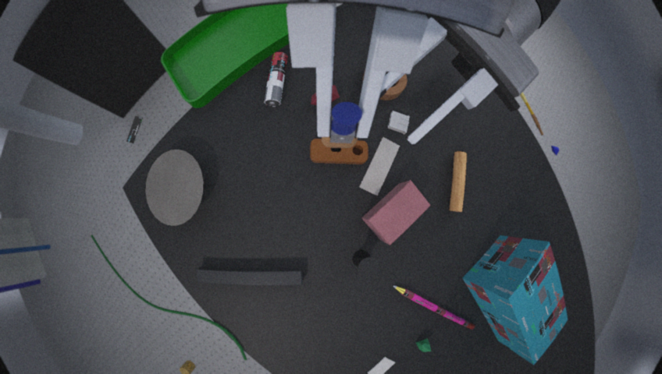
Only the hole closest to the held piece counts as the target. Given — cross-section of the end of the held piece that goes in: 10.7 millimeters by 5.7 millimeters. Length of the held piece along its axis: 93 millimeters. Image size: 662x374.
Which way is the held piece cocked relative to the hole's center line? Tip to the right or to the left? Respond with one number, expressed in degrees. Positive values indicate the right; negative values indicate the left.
1
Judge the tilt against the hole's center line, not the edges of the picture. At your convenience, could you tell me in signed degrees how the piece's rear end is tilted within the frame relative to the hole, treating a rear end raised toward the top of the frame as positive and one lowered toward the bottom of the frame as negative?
-4°
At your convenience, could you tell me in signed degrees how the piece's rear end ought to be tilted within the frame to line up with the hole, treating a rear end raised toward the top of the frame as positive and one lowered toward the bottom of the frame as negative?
+4°
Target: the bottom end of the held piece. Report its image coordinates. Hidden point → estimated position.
(337, 145)
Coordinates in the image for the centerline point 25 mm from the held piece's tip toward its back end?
(339, 139)
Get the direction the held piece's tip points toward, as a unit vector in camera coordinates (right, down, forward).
[-0.03, 0.01, 1.00]
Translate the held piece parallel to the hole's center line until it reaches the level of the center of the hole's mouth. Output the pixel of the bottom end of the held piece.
(335, 149)
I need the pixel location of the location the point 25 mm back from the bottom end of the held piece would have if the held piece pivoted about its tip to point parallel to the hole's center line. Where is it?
(339, 137)
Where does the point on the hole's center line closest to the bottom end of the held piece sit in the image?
(337, 144)
